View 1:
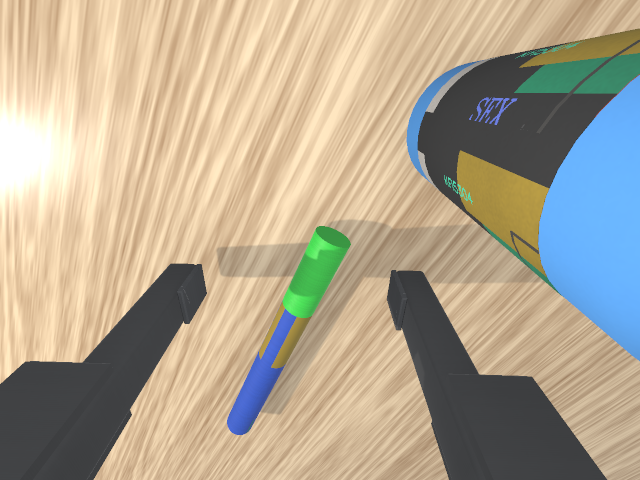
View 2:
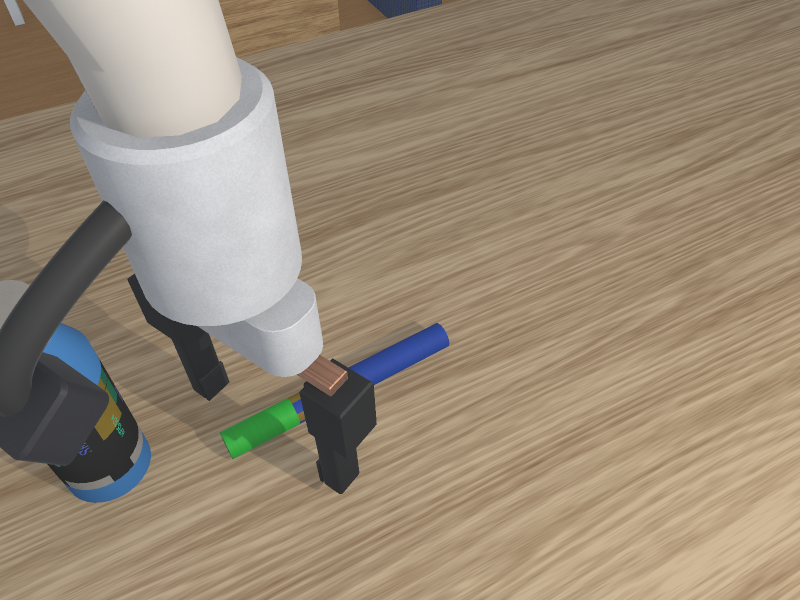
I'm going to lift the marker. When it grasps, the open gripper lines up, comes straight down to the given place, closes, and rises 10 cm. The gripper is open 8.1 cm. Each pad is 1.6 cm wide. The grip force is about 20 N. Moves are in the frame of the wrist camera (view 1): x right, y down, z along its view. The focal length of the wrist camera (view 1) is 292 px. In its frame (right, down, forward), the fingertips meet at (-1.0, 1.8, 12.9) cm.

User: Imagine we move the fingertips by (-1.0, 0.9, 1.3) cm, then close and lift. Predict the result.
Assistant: It's held firmly, and lifts cleanly.
